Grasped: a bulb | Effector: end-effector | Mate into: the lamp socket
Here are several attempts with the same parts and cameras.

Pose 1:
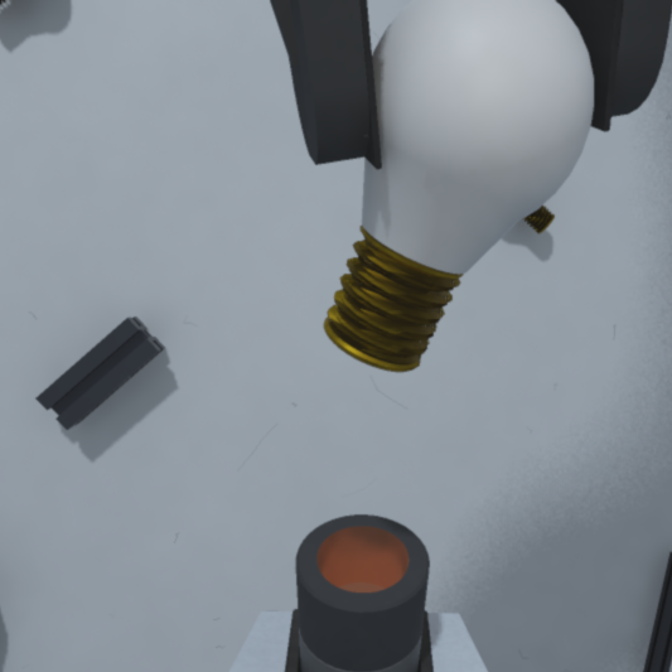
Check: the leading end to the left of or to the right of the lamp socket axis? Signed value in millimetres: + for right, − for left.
0.1
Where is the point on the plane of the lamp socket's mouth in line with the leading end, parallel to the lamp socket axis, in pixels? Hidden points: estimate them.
[363, 549]
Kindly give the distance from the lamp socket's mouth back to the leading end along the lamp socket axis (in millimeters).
31.9 mm

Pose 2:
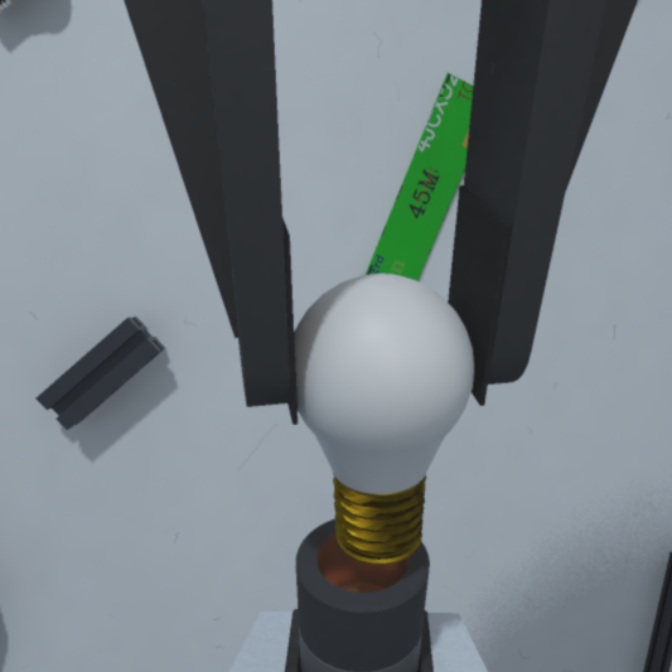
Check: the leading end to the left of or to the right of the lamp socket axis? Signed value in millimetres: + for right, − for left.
2.1
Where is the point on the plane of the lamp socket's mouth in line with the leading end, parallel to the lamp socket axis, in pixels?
[378, 555]
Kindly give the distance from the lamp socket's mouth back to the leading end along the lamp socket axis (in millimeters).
3.5 mm

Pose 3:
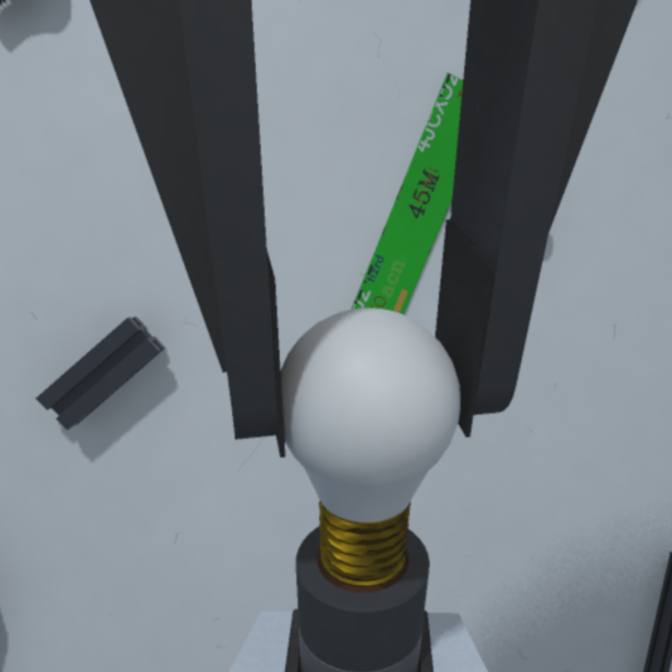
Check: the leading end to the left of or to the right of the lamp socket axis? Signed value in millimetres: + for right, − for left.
0.0
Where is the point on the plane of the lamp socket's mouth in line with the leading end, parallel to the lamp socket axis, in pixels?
[363, 557]
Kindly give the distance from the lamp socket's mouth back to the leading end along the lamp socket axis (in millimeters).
0.1 mm

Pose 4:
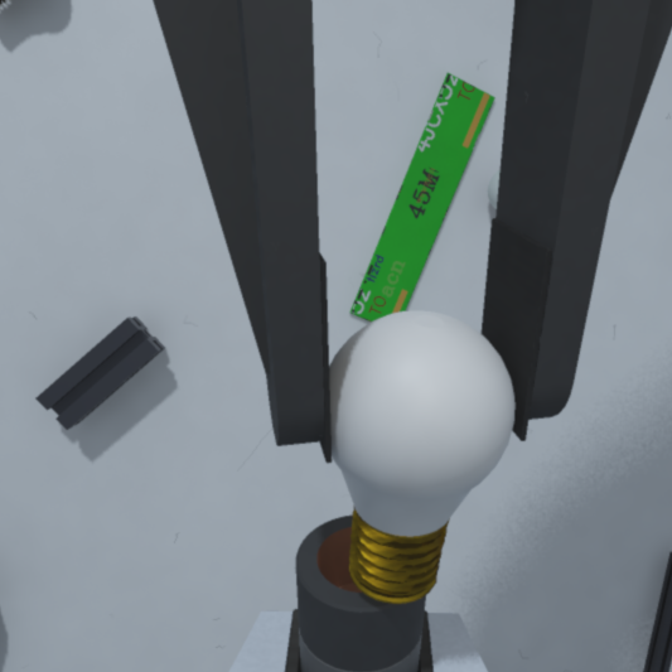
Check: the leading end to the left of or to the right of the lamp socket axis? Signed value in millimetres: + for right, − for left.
4.1
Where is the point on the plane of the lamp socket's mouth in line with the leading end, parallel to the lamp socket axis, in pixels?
[391, 581]
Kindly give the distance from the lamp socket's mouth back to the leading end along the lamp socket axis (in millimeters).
1.9 mm

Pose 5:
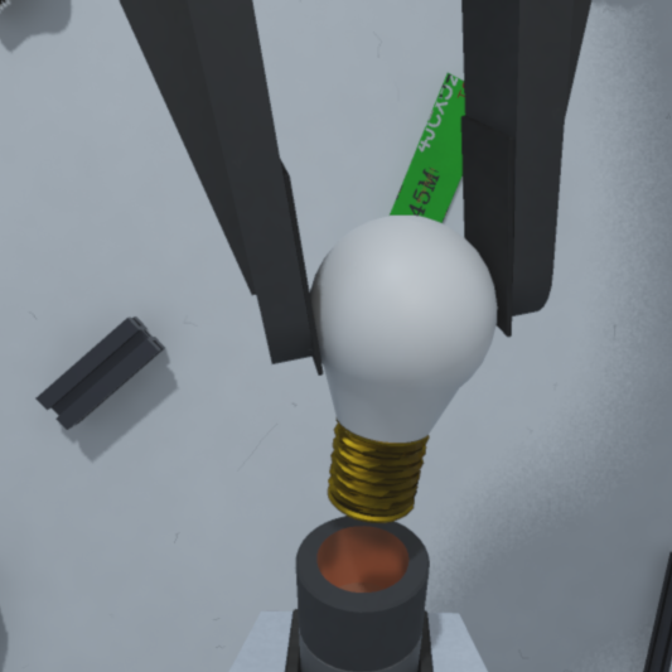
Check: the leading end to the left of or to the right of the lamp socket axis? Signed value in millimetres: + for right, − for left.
0.7
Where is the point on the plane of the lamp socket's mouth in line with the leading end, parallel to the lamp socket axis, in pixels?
[368, 549]
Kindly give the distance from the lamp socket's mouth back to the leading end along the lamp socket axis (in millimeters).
9.4 mm

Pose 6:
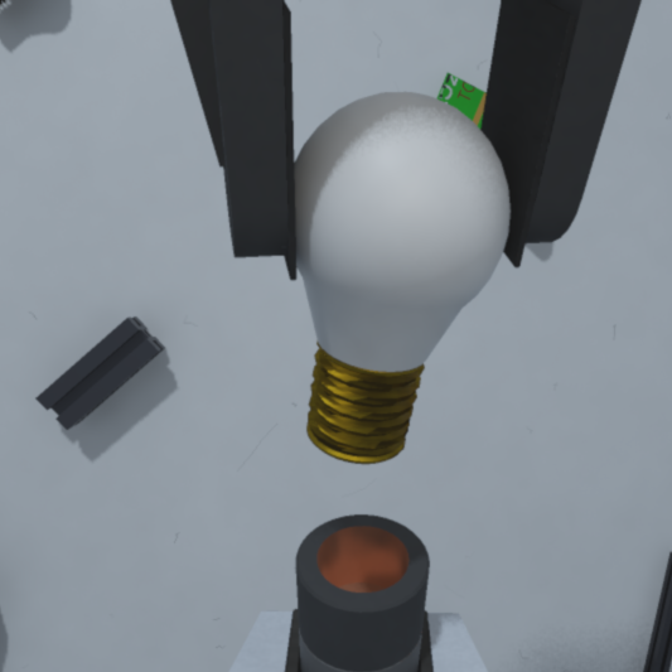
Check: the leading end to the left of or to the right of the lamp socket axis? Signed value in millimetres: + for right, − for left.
-1.4
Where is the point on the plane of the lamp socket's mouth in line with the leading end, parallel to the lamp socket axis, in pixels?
[352, 567]
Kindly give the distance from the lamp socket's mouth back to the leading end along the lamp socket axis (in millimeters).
21.9 mm

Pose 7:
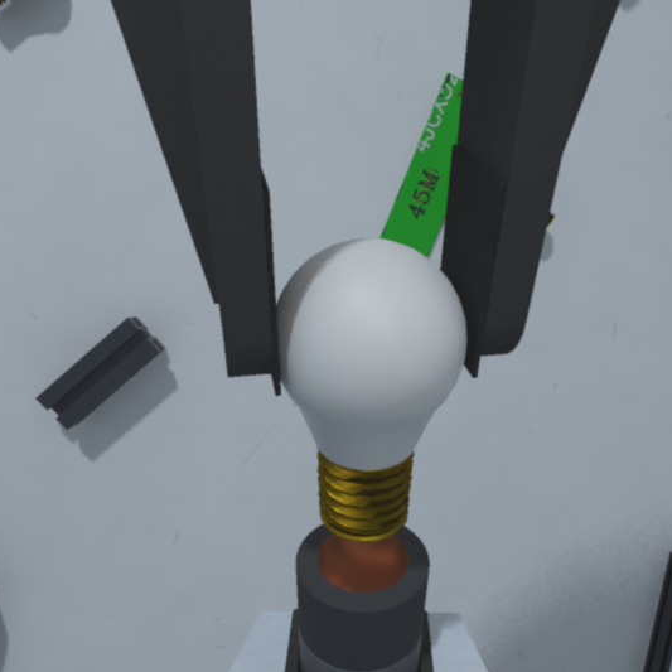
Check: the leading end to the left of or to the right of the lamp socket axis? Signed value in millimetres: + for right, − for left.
-0.1
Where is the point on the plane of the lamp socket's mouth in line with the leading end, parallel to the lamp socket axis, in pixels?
[362, 555]
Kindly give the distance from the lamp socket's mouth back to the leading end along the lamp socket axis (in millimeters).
7.9 mm

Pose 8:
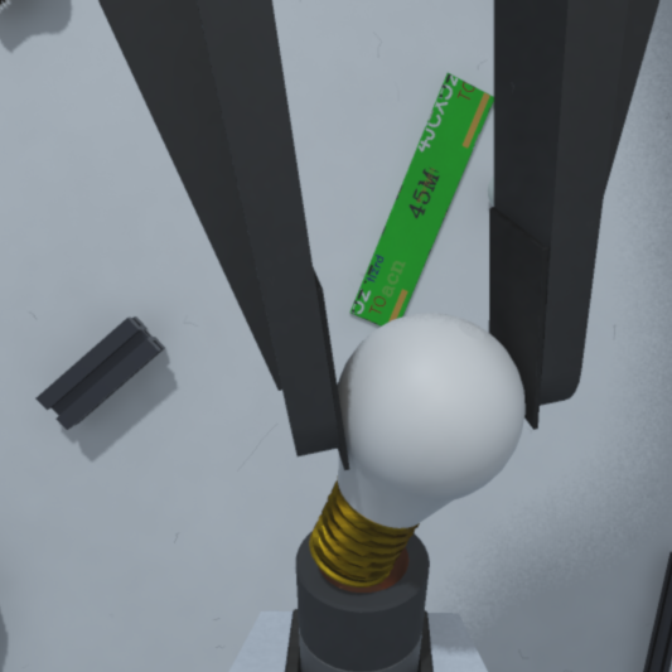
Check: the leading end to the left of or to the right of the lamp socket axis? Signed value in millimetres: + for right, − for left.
-1.9
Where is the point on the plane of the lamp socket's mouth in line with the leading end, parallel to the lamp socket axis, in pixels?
[348, 566]
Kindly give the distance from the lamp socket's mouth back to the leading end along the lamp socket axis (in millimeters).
2.4 mm
